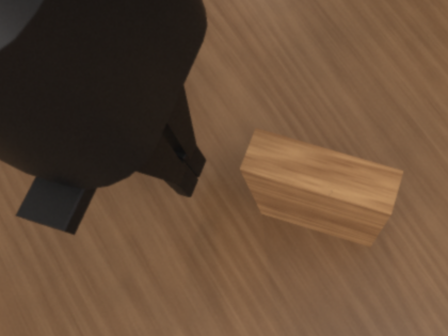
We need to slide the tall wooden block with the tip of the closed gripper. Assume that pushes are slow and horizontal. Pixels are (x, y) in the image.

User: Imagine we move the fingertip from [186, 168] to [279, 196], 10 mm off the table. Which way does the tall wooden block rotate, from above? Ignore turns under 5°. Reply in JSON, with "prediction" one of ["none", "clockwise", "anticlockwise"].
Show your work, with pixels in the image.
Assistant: In the image, it goes mostly right.
The center of mass is at [321, 195]. Projected to the push's height, it's at [320, 209].
The push's line passes through the center of mass.
Pushing right, through the center of mass, slides it with almost no turn.
Answer: {"prediction": "none"}
